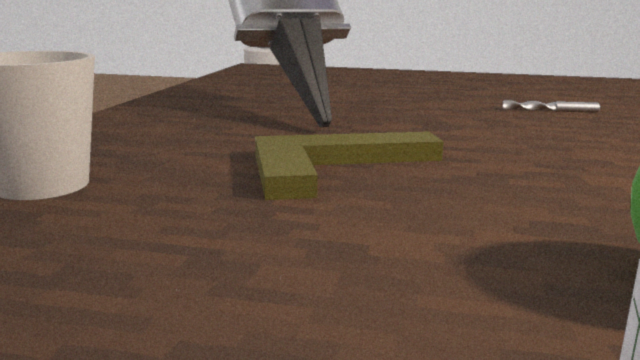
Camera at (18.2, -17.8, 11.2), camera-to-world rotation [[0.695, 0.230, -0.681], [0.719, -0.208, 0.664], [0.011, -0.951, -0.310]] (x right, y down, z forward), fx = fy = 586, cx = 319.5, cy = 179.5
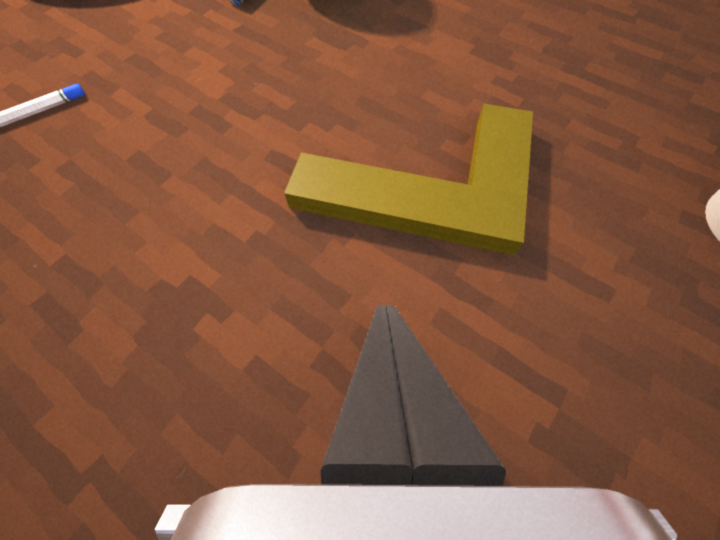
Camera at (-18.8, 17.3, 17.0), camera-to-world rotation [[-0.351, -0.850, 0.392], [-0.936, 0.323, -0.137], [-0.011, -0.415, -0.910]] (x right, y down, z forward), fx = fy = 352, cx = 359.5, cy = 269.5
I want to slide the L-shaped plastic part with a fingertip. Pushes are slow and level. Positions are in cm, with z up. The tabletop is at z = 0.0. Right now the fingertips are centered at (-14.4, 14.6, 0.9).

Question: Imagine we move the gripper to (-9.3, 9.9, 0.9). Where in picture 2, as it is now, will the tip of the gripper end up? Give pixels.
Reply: (428, 200)

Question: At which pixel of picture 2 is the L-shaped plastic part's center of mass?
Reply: (437, 185)

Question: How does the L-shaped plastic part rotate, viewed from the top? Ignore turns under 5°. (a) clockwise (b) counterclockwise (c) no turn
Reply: c

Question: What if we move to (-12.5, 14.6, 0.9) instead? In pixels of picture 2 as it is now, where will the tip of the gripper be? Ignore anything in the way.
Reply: (370, 277)

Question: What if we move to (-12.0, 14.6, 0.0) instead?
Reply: (366, 276)

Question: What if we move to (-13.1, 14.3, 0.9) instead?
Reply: (381, 287)
